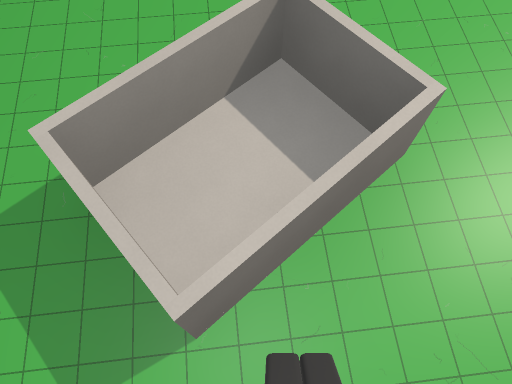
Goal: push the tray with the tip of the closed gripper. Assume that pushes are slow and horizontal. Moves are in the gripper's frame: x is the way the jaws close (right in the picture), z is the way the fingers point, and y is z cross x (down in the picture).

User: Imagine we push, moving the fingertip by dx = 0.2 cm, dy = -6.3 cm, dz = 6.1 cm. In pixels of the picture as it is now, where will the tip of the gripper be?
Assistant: [291, 84]

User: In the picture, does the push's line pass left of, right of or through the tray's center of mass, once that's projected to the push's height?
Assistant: Right of it

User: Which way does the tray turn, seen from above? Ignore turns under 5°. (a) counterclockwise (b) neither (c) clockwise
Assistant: a

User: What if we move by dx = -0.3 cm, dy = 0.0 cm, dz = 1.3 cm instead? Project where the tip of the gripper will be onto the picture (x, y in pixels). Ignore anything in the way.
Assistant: [283, 344]

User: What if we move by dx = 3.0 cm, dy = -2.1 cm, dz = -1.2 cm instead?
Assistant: [470, 343]

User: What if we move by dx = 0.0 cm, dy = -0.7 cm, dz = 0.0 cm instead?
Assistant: [299, 359]

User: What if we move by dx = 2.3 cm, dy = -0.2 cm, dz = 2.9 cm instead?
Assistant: [367, 301]
